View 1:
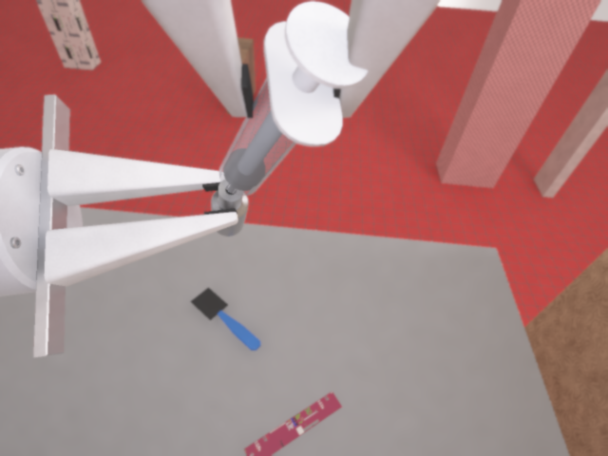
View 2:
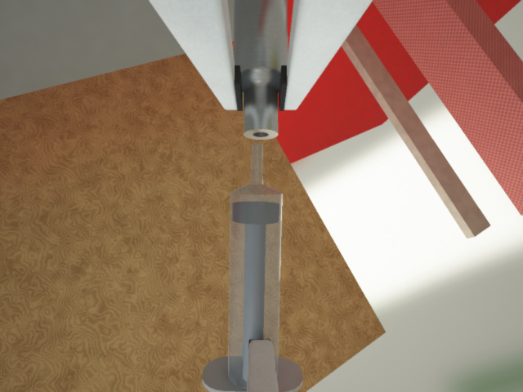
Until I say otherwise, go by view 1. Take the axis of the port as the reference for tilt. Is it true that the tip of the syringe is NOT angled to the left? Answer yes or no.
no
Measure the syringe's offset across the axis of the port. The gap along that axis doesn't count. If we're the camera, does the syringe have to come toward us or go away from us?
away from us
